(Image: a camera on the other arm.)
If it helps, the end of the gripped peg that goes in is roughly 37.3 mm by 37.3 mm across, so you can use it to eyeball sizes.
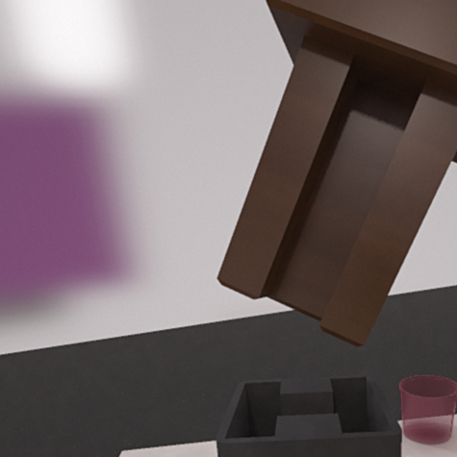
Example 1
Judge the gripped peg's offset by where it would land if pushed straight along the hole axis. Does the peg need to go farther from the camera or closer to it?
Closer to the camera, by 8 mm.

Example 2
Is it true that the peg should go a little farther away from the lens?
No

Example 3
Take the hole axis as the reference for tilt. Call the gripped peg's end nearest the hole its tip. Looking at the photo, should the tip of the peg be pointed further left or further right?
It should be pointed further right.
